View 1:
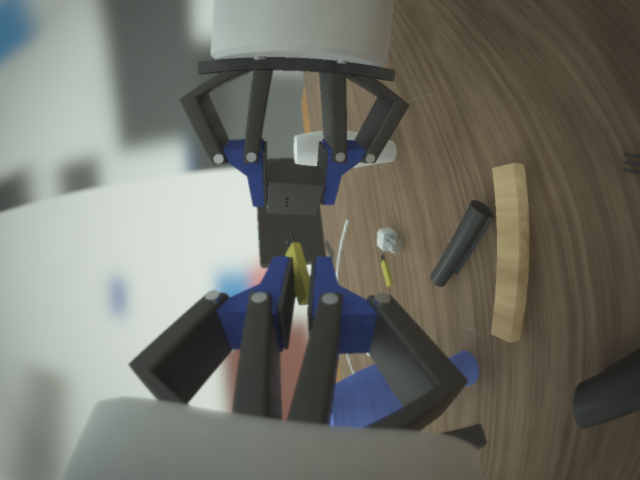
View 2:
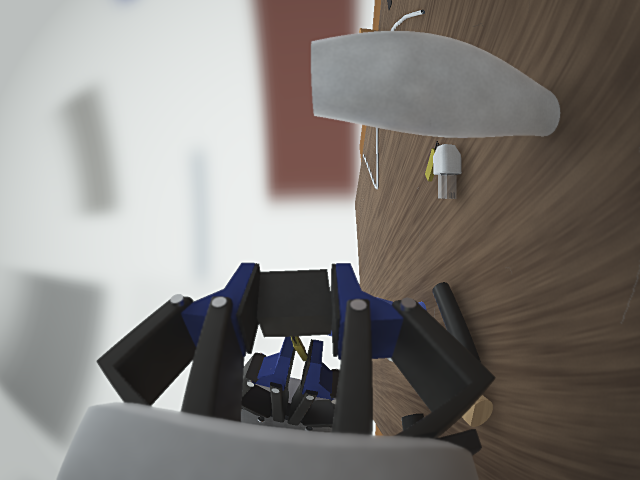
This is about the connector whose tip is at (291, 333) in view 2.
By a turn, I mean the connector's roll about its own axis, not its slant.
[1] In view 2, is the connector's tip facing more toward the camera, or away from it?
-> Toward
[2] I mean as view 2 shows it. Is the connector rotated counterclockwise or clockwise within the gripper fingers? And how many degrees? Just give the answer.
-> Counterclockwise, 28°
